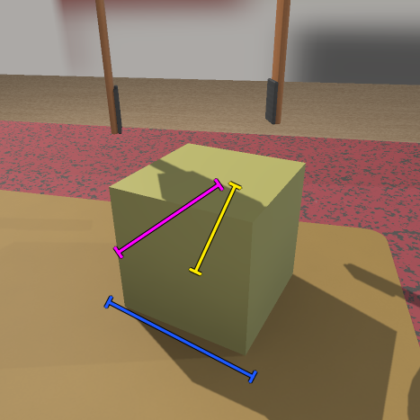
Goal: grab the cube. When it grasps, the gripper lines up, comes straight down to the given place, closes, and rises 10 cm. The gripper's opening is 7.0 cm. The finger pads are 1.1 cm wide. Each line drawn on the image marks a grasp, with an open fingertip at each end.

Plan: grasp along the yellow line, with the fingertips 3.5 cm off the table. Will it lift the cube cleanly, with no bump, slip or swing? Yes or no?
Yes
